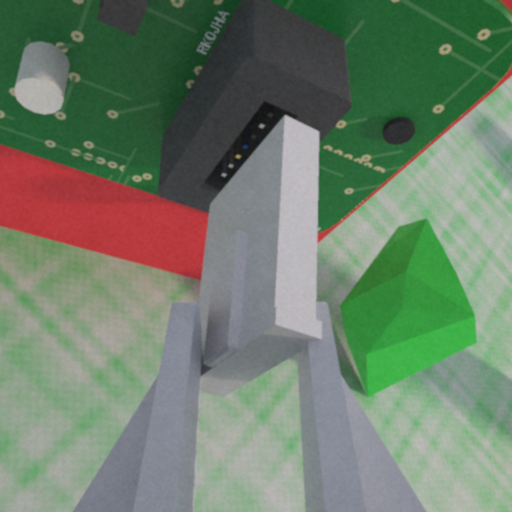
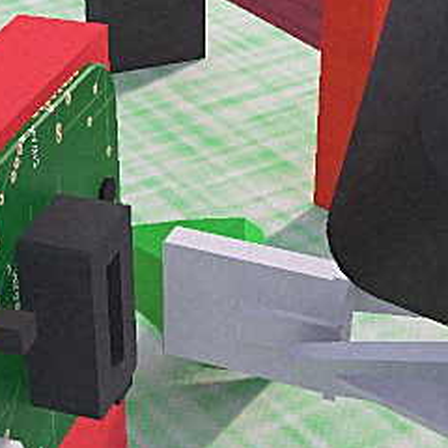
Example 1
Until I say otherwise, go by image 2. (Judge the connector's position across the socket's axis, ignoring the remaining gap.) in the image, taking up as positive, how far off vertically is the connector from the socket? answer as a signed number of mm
+5.4 mm
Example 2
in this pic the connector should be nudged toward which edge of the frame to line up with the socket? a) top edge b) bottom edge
b
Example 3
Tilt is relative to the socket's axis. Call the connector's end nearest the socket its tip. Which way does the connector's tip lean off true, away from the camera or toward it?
Away
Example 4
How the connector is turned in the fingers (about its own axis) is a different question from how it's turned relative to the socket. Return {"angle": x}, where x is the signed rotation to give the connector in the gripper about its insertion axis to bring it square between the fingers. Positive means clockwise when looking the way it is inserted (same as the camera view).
{"angle": -29}
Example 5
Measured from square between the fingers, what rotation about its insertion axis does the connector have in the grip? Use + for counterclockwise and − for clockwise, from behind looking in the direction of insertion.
-29°
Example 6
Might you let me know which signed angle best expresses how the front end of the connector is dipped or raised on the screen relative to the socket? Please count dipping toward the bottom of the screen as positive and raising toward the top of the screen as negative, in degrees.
-3°
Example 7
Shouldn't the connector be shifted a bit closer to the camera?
No
